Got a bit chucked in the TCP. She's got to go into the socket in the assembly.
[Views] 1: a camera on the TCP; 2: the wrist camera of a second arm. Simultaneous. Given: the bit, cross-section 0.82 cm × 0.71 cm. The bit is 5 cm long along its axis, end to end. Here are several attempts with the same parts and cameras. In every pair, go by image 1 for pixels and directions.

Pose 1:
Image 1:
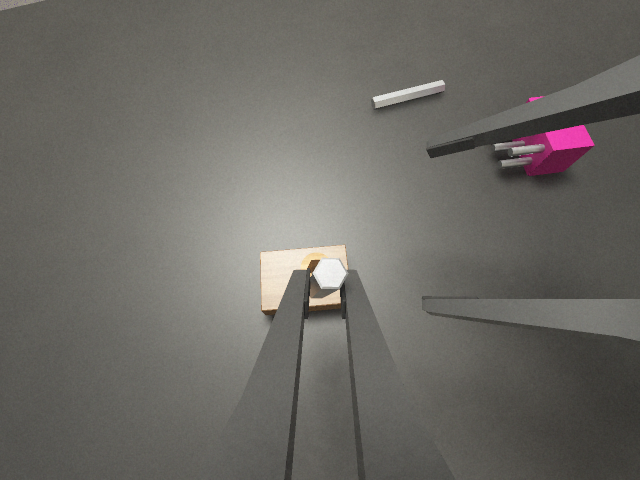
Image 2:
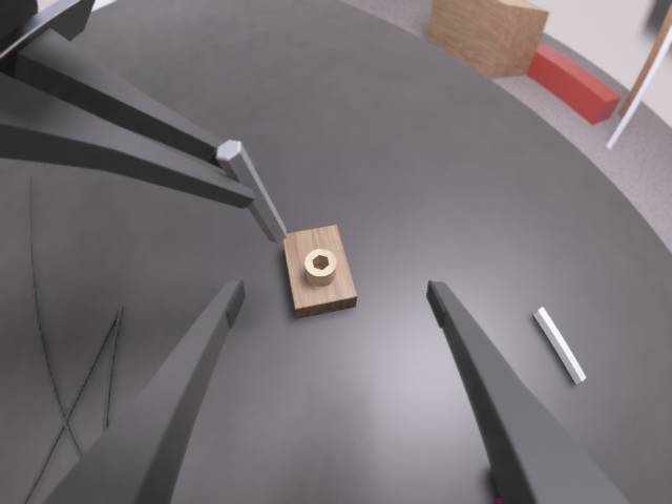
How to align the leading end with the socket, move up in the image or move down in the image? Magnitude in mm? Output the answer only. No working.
Up, 16 mm
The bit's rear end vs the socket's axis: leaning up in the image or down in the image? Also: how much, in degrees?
Down, 9°
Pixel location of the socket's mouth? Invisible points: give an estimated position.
[316, 267]

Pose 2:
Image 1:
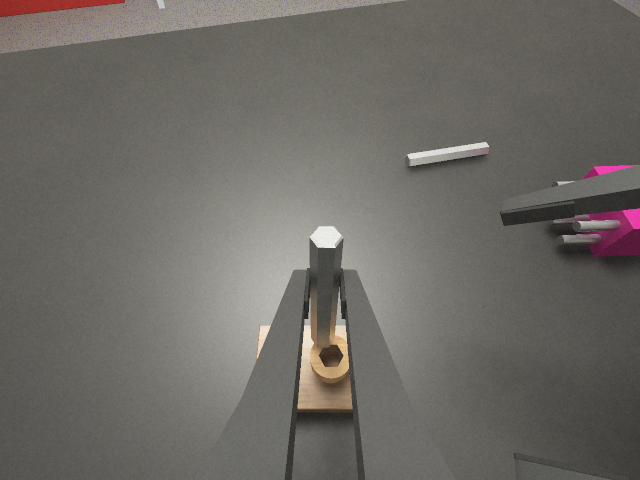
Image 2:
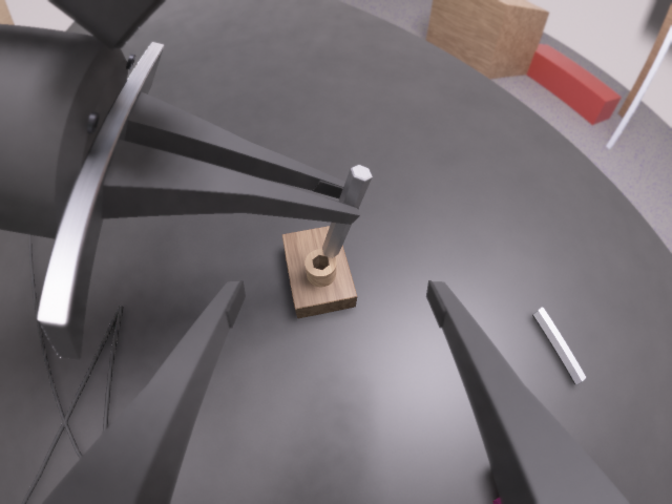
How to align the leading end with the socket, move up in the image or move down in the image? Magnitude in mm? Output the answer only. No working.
Down, 5 mm
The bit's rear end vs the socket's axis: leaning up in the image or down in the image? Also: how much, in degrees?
Up, 13°
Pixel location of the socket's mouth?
[331, 355]

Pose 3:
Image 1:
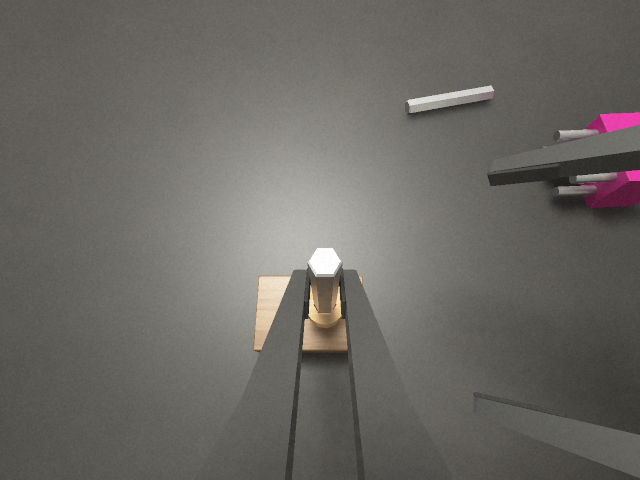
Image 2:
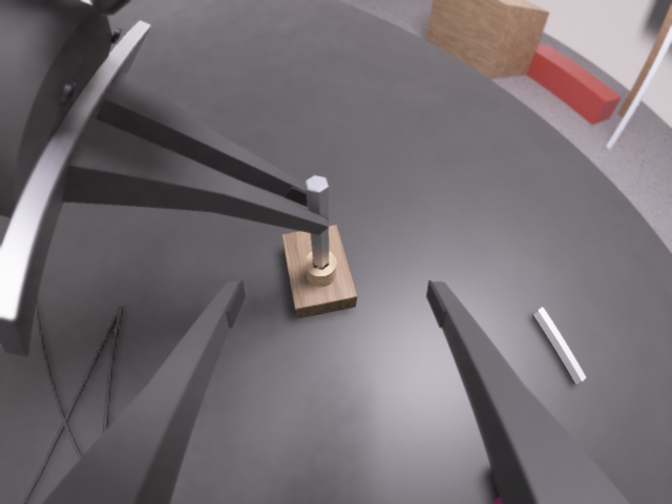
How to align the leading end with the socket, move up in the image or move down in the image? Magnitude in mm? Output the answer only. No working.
0 mm
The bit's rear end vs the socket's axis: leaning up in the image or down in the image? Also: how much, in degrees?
0°
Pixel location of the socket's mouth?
[324, 304]

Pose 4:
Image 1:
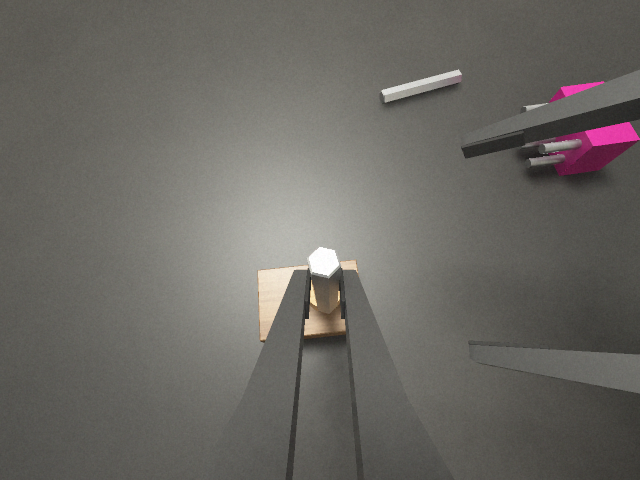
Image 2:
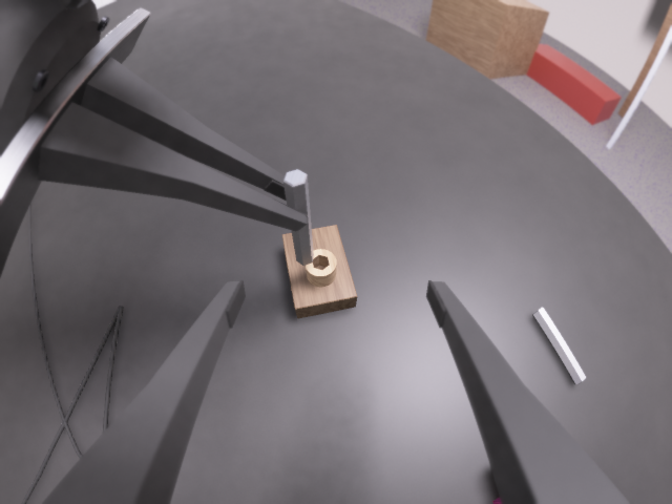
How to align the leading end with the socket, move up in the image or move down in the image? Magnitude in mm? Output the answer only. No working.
Up, 7 mm
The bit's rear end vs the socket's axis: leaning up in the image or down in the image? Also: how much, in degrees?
0°
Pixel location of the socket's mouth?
[323, 288]

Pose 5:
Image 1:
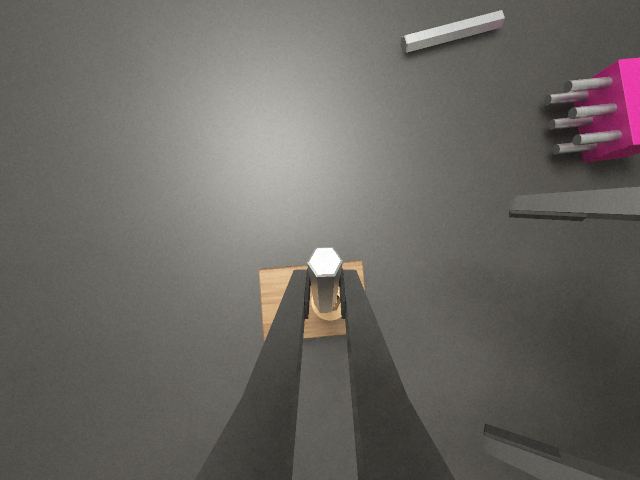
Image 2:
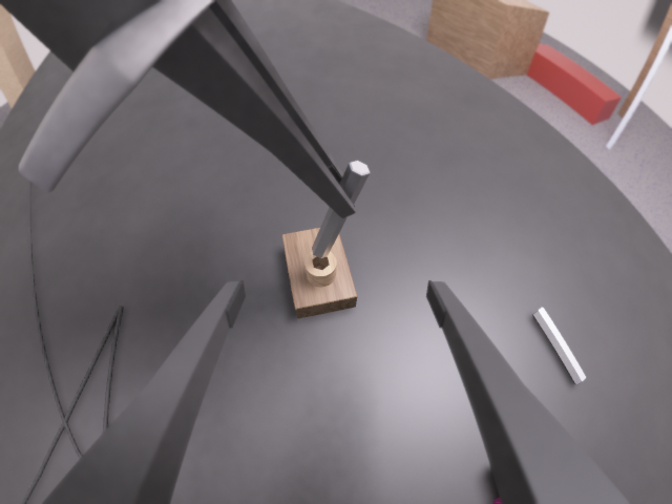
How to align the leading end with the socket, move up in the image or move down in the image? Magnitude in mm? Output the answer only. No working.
0 mm
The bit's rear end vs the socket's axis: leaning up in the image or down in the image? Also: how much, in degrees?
Up, 18°
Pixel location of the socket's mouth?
[330, 301]
